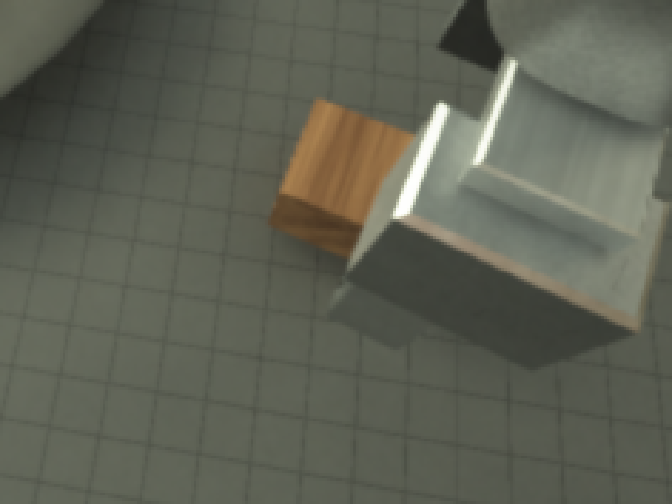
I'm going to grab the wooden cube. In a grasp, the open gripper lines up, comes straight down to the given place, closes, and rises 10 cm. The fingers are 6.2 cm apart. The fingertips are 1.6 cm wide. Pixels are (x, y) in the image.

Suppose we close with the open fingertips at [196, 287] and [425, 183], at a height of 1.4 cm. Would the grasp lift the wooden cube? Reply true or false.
false
